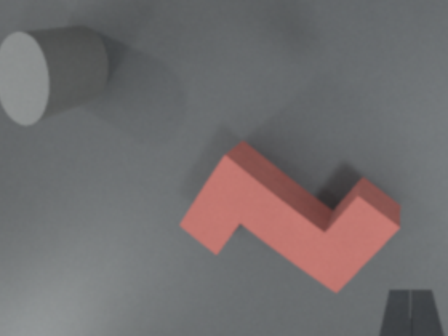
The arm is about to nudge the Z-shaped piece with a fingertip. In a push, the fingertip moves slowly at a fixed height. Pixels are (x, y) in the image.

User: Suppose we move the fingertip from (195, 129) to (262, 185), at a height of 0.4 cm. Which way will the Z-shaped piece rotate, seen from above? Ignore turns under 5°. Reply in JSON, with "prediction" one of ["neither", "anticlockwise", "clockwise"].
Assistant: {"prediction": "neither"}
